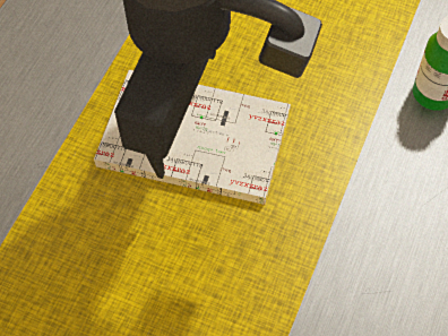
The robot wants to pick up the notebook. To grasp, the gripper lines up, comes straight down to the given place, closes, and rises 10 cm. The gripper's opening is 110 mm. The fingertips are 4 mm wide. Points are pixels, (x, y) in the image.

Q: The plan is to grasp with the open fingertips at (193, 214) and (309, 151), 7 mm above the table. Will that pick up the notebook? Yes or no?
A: No
